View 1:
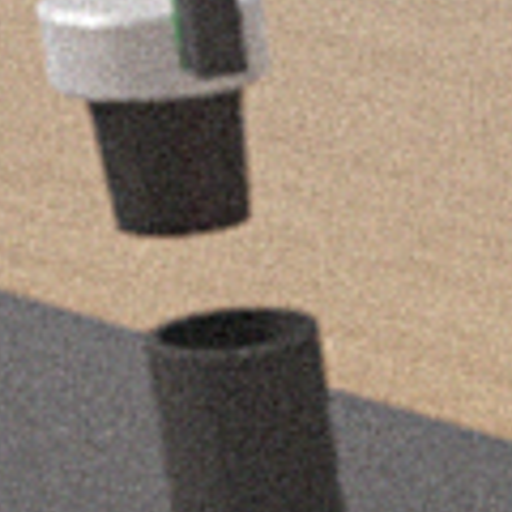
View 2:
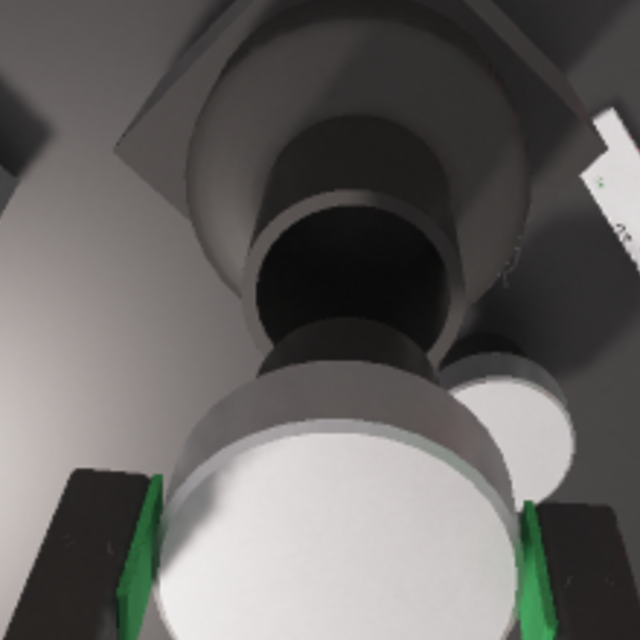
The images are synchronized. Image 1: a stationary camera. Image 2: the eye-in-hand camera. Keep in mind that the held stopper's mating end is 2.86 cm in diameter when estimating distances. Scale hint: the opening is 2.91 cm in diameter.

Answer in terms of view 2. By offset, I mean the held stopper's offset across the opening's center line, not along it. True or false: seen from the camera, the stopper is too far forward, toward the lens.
False
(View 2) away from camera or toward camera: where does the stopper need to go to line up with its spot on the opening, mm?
toward camera, 6.1 mm
